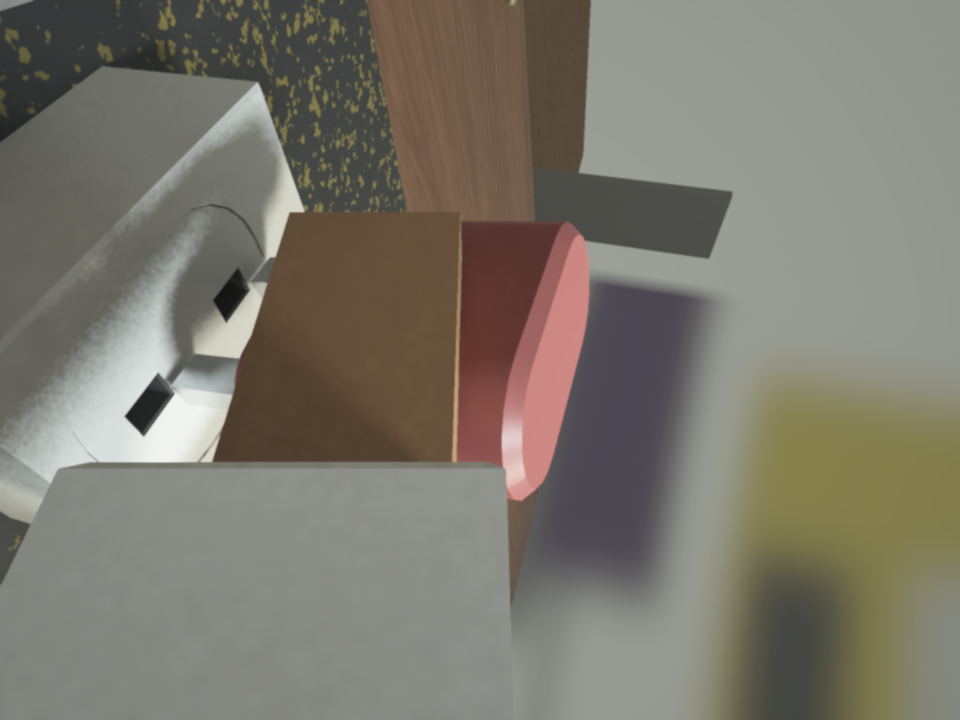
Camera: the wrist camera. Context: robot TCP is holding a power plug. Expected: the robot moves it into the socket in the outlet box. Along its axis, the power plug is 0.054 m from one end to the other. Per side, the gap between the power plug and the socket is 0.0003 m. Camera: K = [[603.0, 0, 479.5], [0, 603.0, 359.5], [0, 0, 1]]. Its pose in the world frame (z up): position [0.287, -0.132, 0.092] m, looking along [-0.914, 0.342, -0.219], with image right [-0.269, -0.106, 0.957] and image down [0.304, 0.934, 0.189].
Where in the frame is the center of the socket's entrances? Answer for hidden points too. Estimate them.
(194, 346)
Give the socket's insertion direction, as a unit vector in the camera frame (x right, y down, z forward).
[-0.96, -0.19, 0.22]
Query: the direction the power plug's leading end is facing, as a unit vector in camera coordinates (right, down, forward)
[-0.93, -0.09, 0.35]
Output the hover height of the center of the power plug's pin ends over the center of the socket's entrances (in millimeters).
1.9 mm
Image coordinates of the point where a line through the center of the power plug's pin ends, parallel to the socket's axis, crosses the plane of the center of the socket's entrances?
(218, 322)
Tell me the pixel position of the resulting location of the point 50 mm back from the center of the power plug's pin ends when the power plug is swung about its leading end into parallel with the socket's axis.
(537, 387)
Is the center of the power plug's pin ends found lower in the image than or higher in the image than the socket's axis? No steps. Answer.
higher
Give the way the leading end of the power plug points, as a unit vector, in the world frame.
[-0.09, 0.14, -0.99]
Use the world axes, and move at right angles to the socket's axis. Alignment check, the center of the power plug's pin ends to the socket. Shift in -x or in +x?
+x
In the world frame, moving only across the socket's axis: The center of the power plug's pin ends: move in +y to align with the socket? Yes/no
yes
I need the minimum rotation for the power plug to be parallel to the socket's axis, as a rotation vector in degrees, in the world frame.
[-8, -5, 0]
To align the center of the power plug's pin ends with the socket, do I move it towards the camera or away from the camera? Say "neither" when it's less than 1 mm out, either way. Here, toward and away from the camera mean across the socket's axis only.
towards
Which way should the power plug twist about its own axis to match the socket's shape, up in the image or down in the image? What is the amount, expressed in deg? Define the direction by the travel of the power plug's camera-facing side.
down, 1 degree
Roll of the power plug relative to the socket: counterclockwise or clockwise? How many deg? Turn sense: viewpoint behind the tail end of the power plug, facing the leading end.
clockwise, 1 degree
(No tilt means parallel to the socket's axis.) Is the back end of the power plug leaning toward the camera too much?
Yes
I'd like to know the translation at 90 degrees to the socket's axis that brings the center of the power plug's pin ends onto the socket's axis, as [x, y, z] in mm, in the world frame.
[5.6, 2.2, 0.0]
